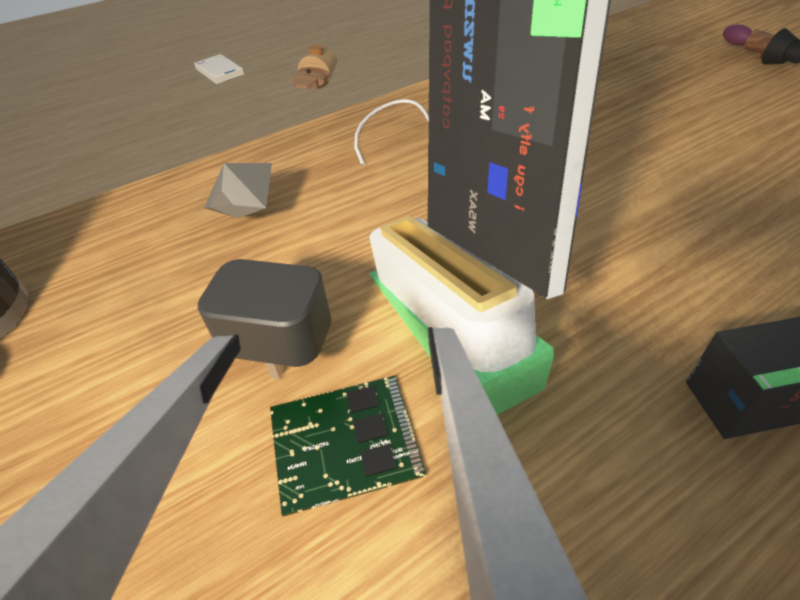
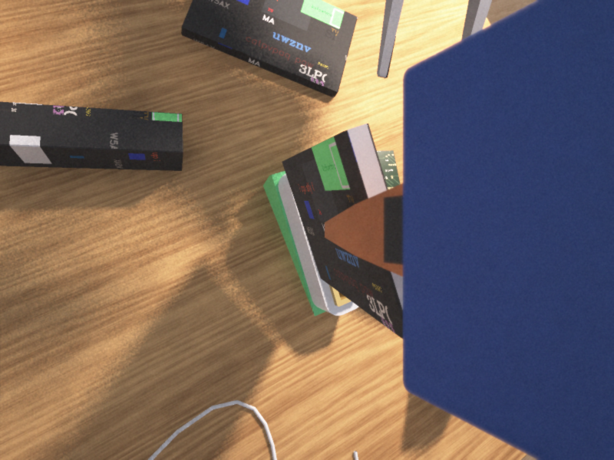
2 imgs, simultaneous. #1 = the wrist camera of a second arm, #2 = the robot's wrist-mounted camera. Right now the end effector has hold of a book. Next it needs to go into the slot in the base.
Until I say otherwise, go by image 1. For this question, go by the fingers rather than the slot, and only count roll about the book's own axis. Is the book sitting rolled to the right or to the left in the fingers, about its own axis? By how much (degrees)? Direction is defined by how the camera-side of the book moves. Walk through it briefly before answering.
Across its tip, its midline runs from [479, 258] to [494, 254]
Square in the fingers, that would run from [477, 256] to [495, 255]
So it's rolled about 21° to the right
Answer: right, 21 deg

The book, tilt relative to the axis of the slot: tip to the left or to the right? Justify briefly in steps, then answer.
Tip at [486, 256]
50 mm back along its center line: [496, 126]
If it were straight, that would be at [475, 131]
The difference has a component of 22.1 px to the right
At about 2.9 px/mm, that's 22.1 / 2.9 = 7.6 mm
Its rear end leans asin(7.6 / 50) = 9° that way, so its tip points to the left
Answer: left

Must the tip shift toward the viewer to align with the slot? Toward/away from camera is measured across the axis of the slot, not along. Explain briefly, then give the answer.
Image 1: tip at [486, 256], slot at [438, 252]
Image 2: tip at [308, 218], slot at [331, 241]
Let g be the gap along the axis, d the offset away from image 1's camera, and s the offset to the right in image 1
s ≈ 19.3 mm
In image 1 it looks -4.3 mm out along the axis: 0.88 g + 0.48 d - 0.02 s = -4.3
In image 2 it looks -12.5 mm across the axis (down is positive): 1.0 d - 0.08 s = -12.5
Solving: g = 1.5 mm, d = -11.0 mm
Answer: no

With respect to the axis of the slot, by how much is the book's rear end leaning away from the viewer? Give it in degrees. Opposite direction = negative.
5

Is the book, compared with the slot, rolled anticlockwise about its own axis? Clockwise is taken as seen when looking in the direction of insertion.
yes

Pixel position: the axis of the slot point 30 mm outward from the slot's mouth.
[428, 186]

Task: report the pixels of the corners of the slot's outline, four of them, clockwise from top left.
[388, 227], [406, 220], [504, 286], [481, 296]

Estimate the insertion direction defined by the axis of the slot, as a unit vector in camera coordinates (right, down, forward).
[0.17, 0.82, 0.55]

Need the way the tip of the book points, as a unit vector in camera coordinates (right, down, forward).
[0.02, 0.87, 0.49]

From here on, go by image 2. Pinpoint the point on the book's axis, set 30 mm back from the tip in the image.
[319, 221]

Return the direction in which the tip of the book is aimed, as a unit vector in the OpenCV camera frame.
[-0.22, -0.08, 0.97]

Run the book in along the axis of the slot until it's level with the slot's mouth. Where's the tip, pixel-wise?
[307, 218]

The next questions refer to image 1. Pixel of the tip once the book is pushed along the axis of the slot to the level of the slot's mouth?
[487, 259]

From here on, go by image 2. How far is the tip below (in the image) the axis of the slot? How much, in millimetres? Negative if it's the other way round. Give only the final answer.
-13.5

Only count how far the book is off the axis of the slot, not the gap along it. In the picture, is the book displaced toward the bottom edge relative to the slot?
No
